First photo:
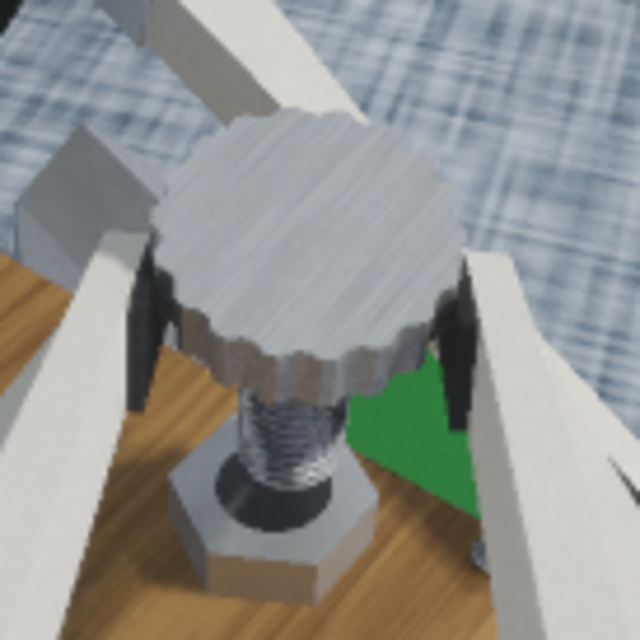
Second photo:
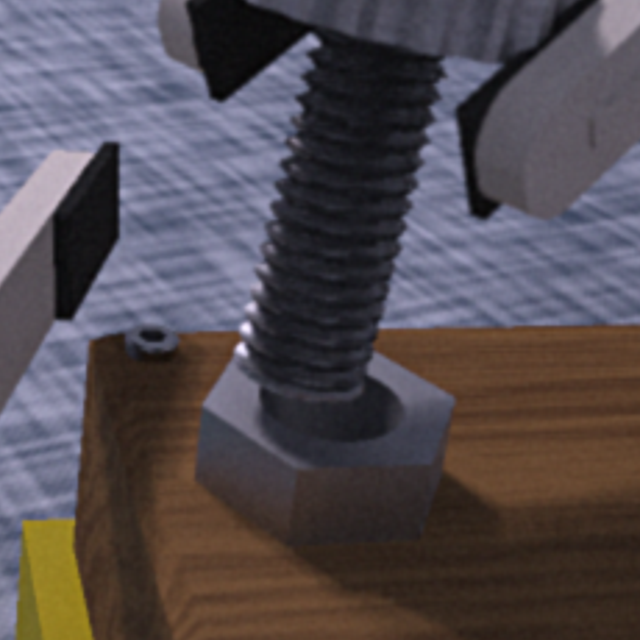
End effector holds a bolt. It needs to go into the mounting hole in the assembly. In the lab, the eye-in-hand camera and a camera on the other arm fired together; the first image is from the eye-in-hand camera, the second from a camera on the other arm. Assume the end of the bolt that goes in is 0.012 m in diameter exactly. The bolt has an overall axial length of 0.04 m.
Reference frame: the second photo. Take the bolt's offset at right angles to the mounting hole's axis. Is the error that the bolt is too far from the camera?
No
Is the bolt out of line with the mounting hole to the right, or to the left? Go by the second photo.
left
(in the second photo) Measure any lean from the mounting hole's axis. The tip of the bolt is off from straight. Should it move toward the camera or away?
away
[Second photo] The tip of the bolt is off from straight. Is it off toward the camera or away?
toward
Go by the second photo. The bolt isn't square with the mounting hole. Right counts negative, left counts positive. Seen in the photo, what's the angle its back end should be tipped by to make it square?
6°
